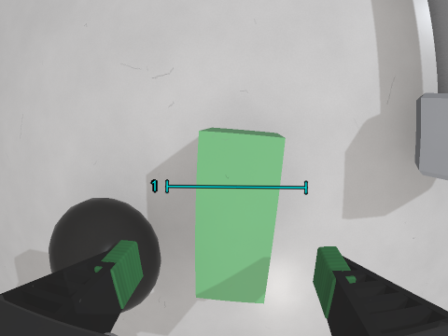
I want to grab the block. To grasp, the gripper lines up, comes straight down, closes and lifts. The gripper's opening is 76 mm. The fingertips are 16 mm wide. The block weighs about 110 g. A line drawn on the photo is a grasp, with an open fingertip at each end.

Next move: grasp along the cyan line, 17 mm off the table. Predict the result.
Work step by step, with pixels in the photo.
Open fingertips: (167, 186) and (306, 187)
Way in: clear.
The fingers overlap it by 21 mm from their tips.
Width at the pads: 38 mm
Once gripped, the pads press on it head-on.
Weight: about 110 g
Center of mass: (236, 214), 15 mm horizontally from the middle of where it's gripped
The pads can hold that.
Answer: It's held firmly, and lifts cleanly.
